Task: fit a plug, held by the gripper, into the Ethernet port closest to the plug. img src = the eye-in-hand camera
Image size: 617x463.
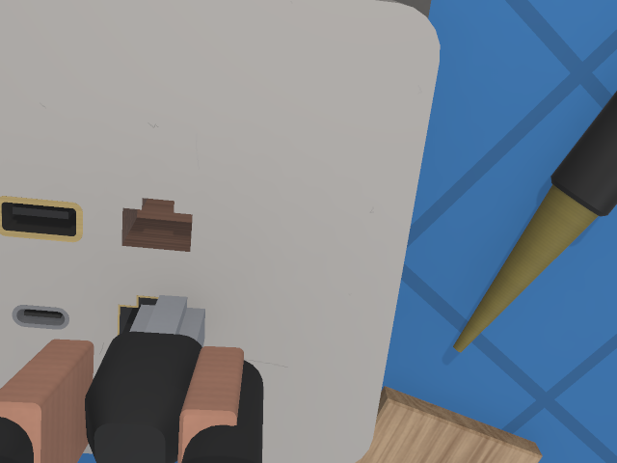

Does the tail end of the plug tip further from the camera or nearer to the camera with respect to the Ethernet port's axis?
Further

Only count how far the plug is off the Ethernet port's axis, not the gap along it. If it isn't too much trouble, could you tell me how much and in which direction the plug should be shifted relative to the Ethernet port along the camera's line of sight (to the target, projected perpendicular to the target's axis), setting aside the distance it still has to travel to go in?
3.1 mm away from the camera

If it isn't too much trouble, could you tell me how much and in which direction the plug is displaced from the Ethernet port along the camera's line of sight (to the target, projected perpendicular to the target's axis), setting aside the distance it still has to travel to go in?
3.1 mm toward the camera

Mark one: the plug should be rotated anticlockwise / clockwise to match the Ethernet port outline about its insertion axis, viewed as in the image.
clockwise
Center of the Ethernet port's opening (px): (152, 326)
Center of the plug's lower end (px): (173, 321)
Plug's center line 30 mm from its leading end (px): (138, 426)
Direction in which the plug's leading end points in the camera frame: [0.00, -0.39, 0.92]
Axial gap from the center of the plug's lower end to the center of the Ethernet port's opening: 1.7 mm
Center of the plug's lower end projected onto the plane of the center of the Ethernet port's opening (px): (174, 317)
